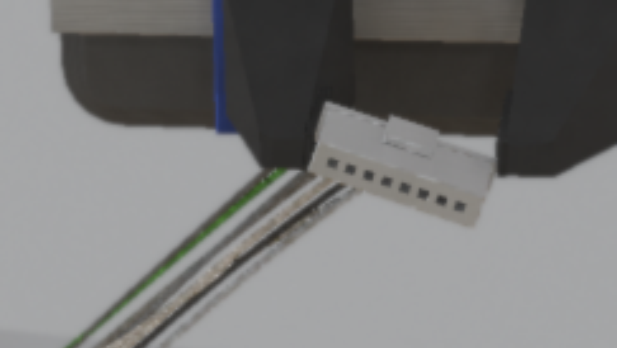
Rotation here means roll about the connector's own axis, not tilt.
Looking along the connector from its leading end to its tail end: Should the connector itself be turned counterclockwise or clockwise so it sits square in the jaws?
Counterclockwise
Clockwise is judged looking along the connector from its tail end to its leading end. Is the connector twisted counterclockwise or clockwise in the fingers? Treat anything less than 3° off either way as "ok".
Counterclockwise
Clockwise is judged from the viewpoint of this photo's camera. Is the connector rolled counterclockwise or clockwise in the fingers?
Clockwise
